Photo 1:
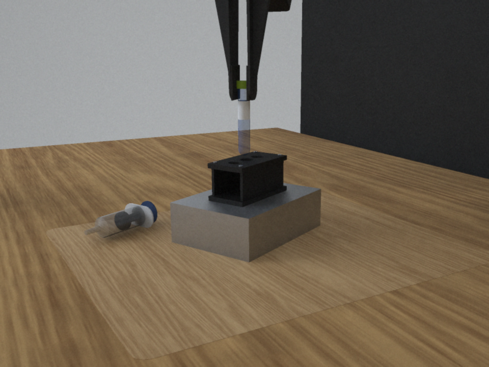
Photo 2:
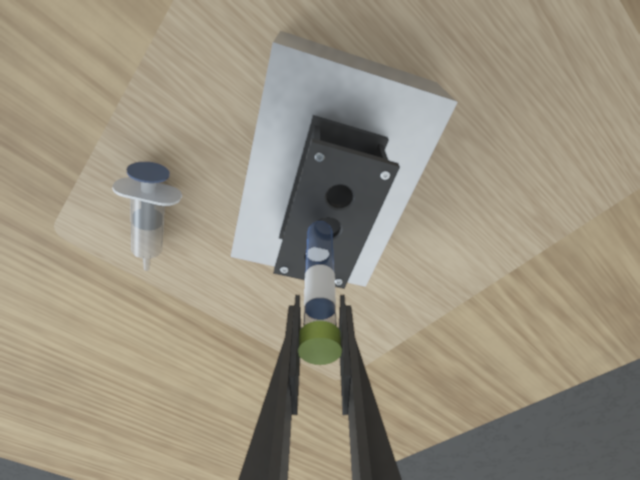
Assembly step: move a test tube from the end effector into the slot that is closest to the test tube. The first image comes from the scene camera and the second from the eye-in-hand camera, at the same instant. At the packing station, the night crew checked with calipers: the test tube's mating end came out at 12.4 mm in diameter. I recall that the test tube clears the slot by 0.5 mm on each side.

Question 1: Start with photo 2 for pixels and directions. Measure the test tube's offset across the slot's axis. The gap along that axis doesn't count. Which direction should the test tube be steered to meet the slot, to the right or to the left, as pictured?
It should be steered to the right.
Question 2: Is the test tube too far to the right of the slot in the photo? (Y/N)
N
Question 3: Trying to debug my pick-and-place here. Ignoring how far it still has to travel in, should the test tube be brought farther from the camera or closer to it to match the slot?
Farther
